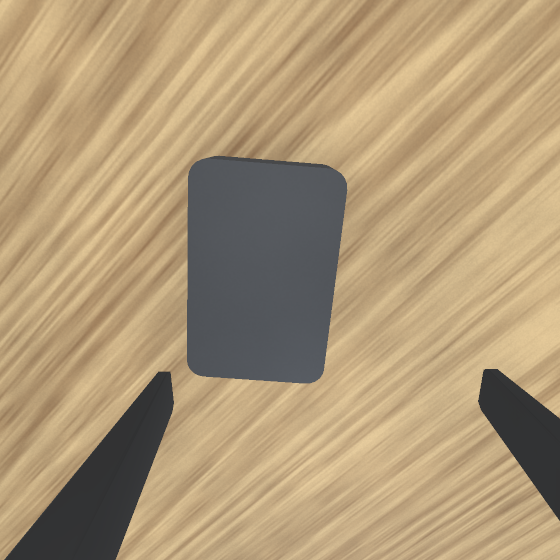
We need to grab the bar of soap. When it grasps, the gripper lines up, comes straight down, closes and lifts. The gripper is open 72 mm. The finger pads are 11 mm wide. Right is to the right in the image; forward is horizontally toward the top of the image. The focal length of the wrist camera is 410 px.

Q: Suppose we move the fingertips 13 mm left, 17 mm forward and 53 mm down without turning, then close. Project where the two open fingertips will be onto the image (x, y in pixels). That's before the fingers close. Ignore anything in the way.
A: (169, 255) and (380, 253)

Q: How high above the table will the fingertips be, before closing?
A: 18 mm

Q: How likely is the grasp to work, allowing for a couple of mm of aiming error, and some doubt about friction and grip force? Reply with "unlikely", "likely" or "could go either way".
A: likely
